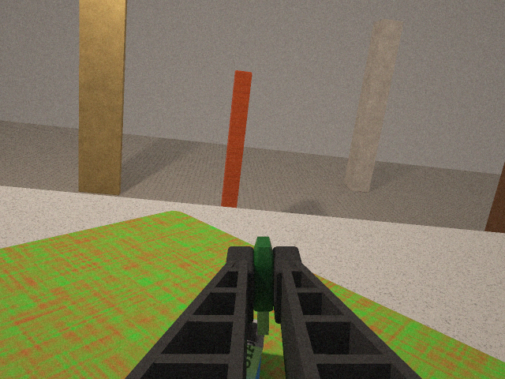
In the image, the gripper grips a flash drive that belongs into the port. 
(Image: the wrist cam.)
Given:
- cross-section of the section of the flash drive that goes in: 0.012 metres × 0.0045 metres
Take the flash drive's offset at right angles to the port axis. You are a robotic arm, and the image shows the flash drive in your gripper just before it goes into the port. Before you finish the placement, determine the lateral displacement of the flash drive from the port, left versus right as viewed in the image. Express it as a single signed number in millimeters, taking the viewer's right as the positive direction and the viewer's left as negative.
+3.7 mm
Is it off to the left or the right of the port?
right
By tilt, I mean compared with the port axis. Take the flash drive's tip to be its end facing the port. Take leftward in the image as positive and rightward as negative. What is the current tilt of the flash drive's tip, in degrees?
-12°
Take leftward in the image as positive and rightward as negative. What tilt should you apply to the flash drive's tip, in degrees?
12°
